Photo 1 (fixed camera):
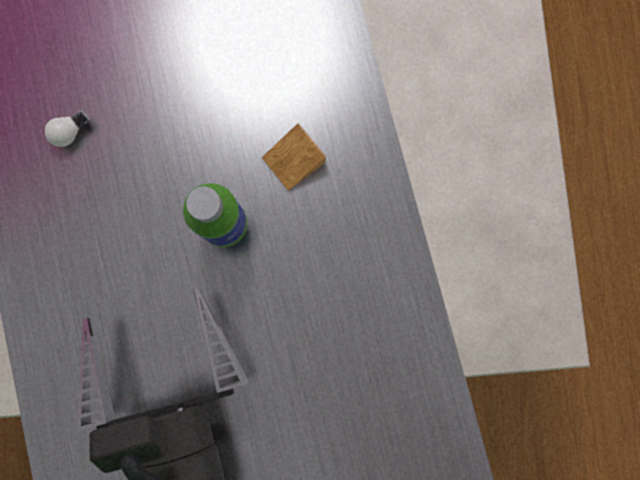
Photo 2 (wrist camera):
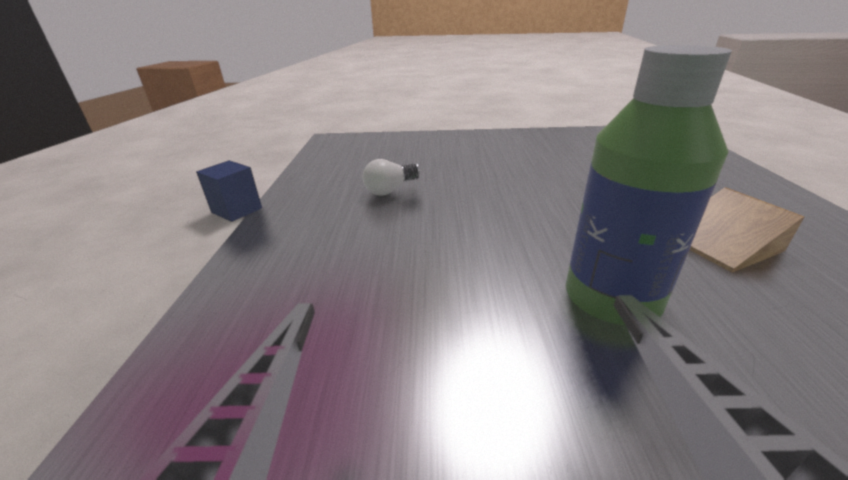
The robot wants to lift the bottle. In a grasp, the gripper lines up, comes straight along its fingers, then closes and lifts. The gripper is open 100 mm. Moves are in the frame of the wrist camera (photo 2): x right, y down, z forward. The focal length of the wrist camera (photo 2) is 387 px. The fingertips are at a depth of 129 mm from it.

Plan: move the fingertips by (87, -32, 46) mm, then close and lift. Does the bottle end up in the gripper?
Yes

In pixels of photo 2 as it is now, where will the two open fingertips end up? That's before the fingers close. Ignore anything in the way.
(534, 219) and (757, 213)
